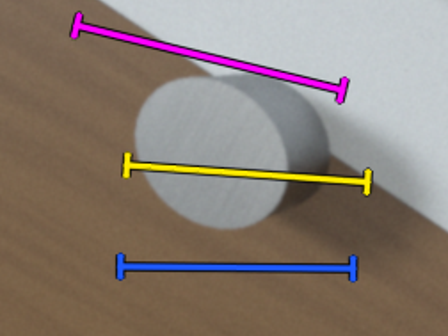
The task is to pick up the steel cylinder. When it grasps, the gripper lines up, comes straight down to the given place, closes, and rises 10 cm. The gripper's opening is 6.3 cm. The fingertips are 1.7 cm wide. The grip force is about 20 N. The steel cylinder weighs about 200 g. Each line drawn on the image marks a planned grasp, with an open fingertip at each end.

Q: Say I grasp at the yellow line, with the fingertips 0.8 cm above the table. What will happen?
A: It's held firmly, and lifts cleanly.
